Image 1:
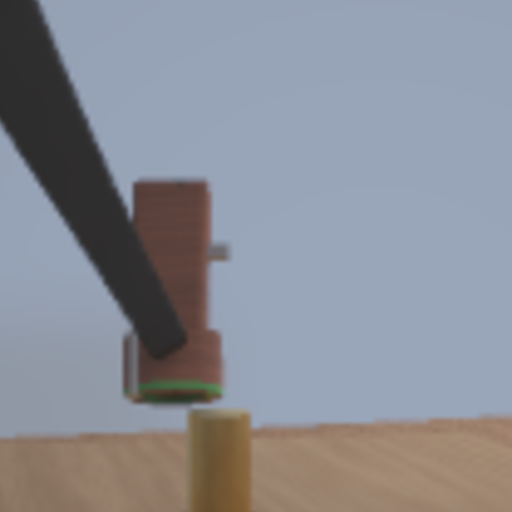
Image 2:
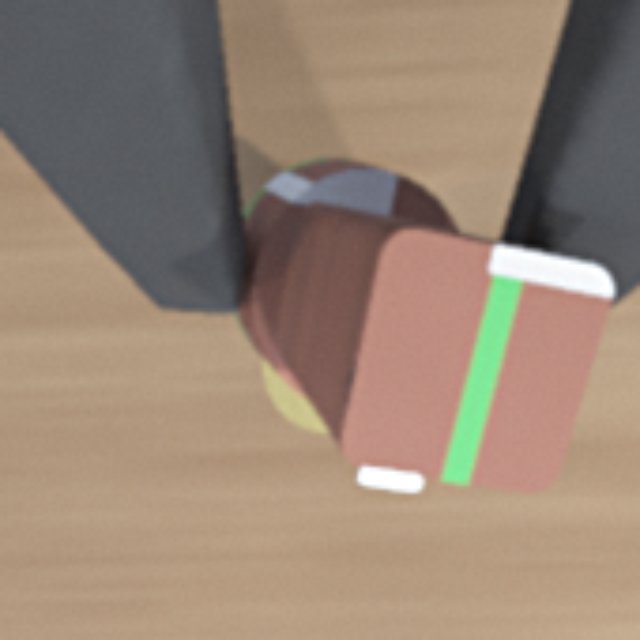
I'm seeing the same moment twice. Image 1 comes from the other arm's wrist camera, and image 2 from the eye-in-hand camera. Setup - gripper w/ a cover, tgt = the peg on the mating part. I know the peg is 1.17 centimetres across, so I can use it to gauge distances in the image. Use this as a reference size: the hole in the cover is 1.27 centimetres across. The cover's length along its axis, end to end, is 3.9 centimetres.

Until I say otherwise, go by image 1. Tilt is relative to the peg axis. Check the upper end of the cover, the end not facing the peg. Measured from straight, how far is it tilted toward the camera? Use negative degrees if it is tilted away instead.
-16°
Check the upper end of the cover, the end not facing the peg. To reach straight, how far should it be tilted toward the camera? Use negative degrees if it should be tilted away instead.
16°
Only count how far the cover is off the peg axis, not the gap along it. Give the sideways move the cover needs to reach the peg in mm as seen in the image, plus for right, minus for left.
+8.4 mm
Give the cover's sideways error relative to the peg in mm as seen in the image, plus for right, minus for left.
-8.4 mm
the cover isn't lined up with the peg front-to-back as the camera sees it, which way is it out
forward, toward the camera
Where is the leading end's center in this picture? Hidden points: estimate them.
[173, 398]
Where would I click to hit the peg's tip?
[219, 411]
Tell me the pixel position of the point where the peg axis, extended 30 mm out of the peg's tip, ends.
[220, 247]
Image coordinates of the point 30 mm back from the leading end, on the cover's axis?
[173, 240]
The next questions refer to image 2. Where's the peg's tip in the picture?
[326, 368]
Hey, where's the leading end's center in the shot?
[329, 274]
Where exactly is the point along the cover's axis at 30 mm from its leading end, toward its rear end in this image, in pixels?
[431, 340]
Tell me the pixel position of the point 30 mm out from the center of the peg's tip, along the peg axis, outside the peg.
[309, 450]
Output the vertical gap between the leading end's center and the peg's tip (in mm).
2.5 mm
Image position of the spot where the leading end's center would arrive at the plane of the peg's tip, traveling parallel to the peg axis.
[330, 270]
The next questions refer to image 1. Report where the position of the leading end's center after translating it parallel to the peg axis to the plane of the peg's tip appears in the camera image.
[173, 412]
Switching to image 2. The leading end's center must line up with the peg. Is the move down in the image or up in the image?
Down
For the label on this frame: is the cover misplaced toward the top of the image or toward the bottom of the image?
Top
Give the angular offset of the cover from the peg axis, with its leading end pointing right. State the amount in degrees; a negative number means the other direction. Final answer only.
-16
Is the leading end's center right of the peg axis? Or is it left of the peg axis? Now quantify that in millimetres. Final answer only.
Right, 0.3 mm
